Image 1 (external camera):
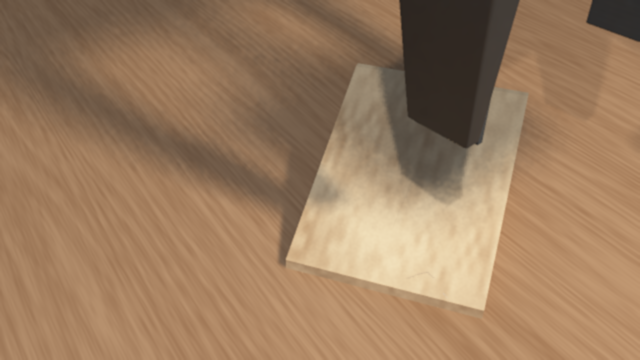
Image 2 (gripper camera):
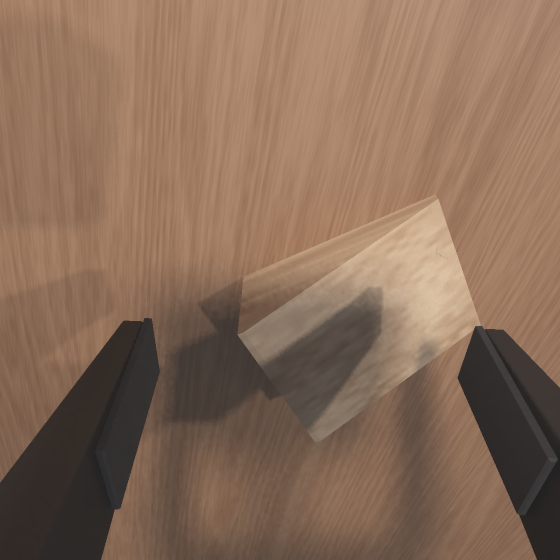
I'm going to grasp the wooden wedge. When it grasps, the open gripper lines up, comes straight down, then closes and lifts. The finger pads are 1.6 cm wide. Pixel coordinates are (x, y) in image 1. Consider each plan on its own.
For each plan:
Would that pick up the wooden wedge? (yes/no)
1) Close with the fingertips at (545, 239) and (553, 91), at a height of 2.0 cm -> no
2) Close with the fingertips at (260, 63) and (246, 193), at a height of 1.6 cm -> no
